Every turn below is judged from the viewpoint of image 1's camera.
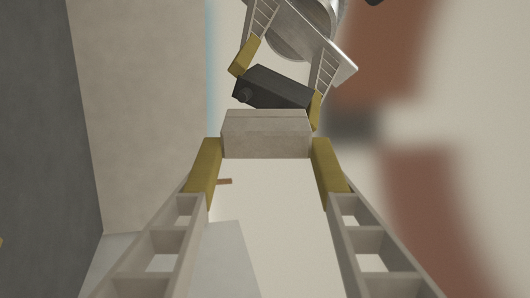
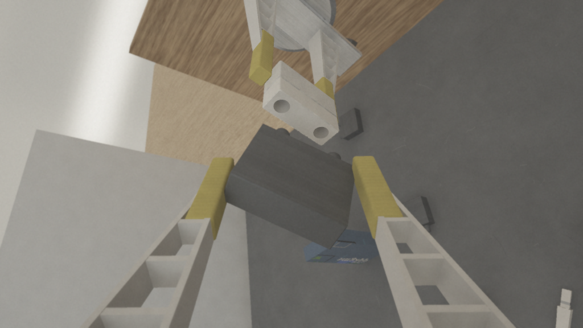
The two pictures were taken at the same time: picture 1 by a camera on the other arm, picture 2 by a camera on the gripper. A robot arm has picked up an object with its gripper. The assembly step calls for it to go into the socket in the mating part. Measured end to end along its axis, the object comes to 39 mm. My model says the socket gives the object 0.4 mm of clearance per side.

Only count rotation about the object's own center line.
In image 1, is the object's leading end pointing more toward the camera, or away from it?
toward
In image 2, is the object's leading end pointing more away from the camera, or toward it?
away
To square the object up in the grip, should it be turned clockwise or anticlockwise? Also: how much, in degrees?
21° clockwise
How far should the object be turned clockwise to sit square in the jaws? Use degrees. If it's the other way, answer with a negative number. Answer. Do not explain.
21
